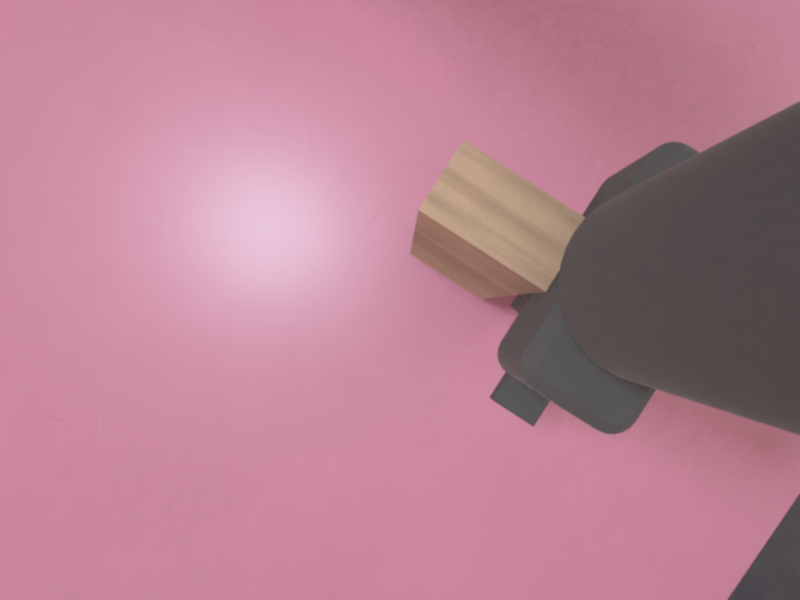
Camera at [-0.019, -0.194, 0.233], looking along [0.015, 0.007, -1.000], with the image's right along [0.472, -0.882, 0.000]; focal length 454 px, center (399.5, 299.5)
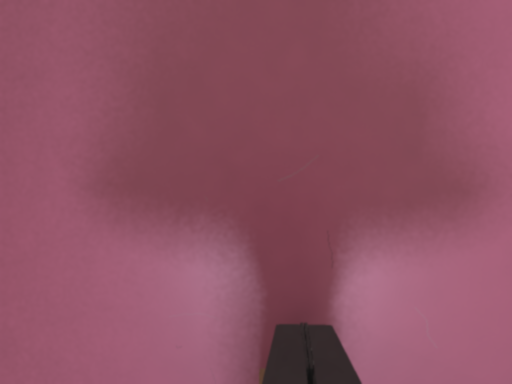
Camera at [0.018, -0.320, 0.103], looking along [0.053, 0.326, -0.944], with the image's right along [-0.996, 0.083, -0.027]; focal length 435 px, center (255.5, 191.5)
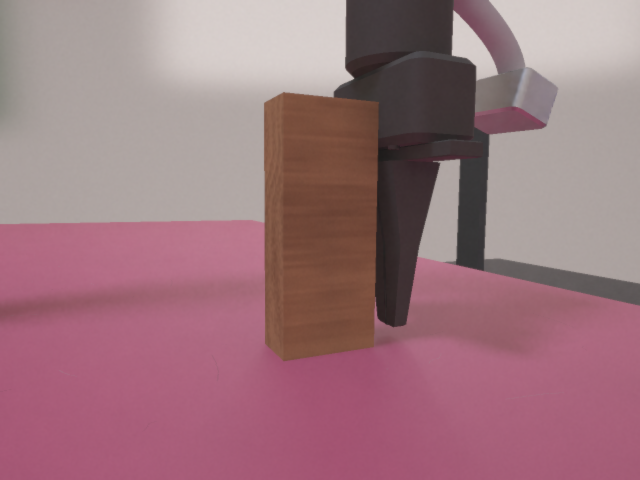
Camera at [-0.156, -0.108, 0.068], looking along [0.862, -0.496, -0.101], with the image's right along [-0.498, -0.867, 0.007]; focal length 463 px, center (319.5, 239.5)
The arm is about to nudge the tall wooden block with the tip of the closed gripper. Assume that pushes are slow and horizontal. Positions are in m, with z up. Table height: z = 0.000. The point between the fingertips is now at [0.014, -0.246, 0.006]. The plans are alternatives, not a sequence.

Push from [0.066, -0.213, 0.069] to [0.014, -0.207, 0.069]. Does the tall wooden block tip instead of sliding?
Yes

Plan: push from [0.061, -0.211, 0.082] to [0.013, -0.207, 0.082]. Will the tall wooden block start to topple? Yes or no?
Yes

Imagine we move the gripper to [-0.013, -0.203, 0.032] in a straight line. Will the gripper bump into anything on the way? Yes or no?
Yes

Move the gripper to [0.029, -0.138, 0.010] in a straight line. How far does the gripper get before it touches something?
About 0.001 m
